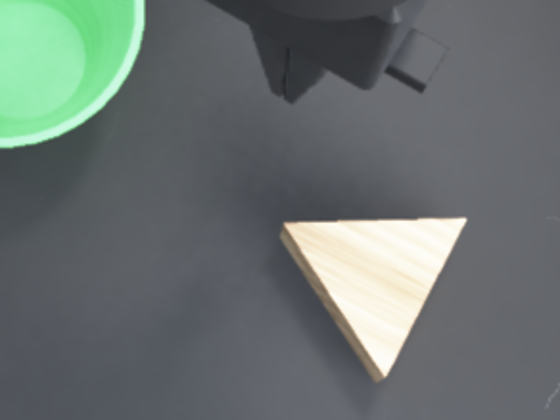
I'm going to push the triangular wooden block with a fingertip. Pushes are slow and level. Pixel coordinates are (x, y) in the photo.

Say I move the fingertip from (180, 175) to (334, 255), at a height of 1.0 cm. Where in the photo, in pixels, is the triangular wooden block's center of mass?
(373, 278)

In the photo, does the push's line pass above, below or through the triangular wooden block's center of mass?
Through it

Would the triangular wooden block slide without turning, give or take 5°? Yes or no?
Yes
